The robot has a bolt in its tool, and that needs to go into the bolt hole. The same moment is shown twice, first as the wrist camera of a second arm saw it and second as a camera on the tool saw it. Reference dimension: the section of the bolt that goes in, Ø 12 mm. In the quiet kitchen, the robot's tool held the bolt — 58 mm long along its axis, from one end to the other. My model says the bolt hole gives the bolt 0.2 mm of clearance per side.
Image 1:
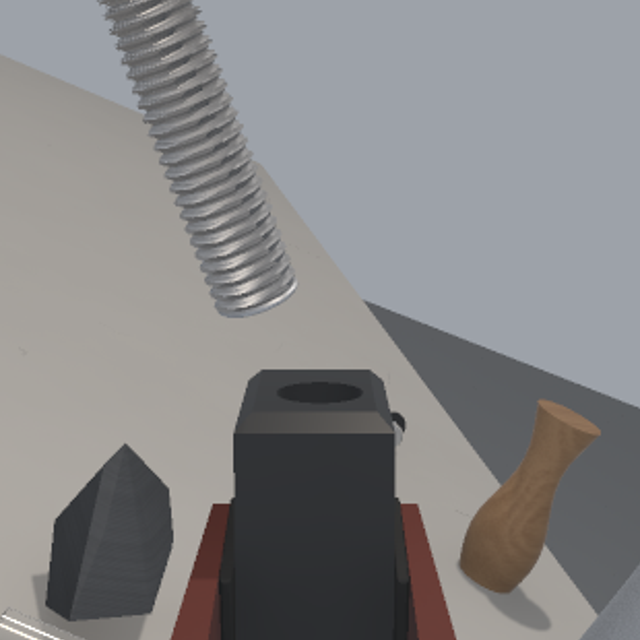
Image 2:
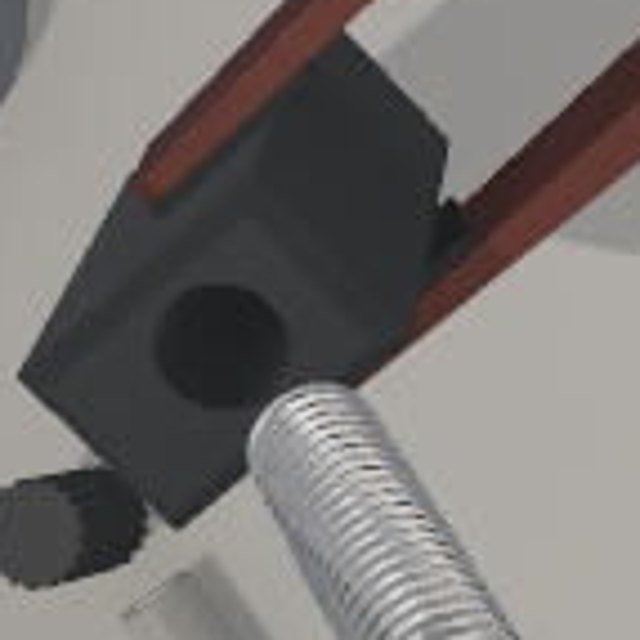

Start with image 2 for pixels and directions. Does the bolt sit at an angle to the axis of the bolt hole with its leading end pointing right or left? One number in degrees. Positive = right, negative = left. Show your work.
Leading end at (312, 441)
20 mm back along its center line: (382, 563)
If it were straight, that would be at (283, 553)
The difference has a component of 98.0 px right
At about 12.92 px/mm, that's 98.0 / 12.92 = 7.6 mm
Its back end leans asin(7.6 / 20) = 22° that way, so its leading end points left
Answer: -22
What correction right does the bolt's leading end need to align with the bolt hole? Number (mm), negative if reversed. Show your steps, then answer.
Leading end at (312, 441), bolt hole at (221, 347)
Gap along the axis ≈ 14.4 mm
Pushed straight in, it lands at (330, 372)
Its miss has a component of 111.2 px right
Scale that way ≈ 11.12 px/mm
Offset = 111.2 / 11.12 = 10.0 mm
Answer: -10.0
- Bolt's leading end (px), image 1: (258, 298)
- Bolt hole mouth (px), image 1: (319, 392)
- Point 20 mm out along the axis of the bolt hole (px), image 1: (319, 252)
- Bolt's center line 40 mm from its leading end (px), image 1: (151, 12)
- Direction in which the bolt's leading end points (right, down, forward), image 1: [0.31, 0.89, 0.35]
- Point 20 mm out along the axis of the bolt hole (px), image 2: (186, 443)
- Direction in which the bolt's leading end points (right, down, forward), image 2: [-0.35, -0.38, 0.86]
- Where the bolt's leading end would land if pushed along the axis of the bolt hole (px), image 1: (259, 402)
